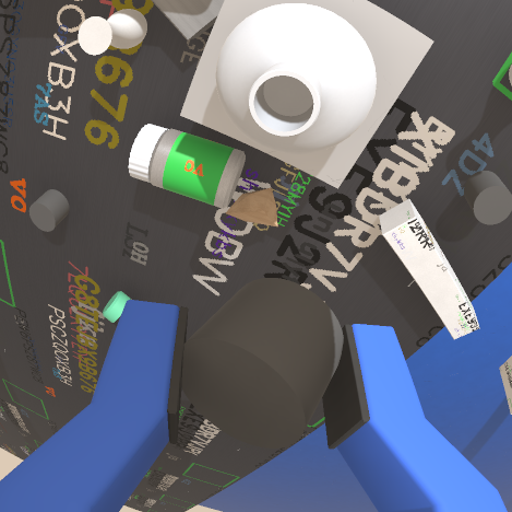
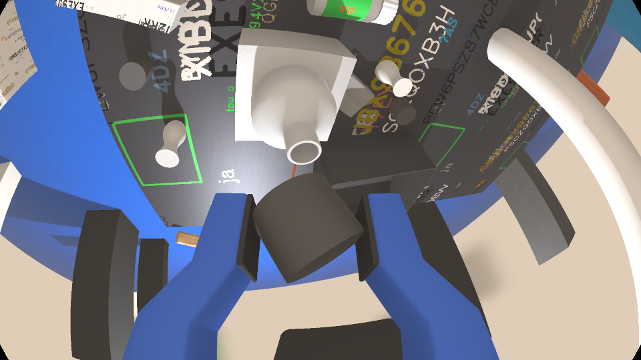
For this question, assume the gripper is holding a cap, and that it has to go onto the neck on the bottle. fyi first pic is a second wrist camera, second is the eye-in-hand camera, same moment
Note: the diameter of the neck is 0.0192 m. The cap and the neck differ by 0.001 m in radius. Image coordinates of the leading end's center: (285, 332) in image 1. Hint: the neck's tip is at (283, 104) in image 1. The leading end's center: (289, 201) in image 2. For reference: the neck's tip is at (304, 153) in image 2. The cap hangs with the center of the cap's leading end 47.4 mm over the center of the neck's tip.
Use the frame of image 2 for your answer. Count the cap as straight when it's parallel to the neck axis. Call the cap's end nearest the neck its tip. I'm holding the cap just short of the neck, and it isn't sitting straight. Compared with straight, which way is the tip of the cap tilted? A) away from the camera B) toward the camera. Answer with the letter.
B
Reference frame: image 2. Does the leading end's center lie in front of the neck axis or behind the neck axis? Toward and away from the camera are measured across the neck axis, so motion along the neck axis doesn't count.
in front
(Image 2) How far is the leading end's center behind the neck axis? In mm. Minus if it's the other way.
-32.1
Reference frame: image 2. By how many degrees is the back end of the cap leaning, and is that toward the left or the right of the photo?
19°, toward the right.
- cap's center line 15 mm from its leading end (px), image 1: (249, 380)
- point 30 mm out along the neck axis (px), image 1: (265, 142)
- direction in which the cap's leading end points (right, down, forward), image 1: [0.45, -0.47, 0.76]
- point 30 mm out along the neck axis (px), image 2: (317, 199)
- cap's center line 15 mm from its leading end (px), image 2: (317, 243)
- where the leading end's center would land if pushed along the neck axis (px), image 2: (273, 109)
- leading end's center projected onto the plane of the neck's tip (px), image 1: (303, 211)
